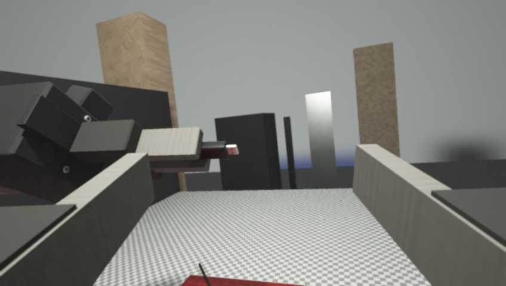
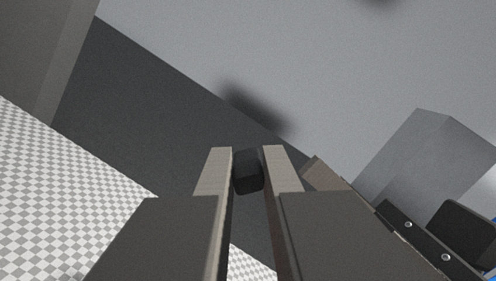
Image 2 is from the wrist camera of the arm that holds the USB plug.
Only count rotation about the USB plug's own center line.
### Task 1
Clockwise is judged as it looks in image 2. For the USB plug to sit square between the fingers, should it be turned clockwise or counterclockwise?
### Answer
clockwise
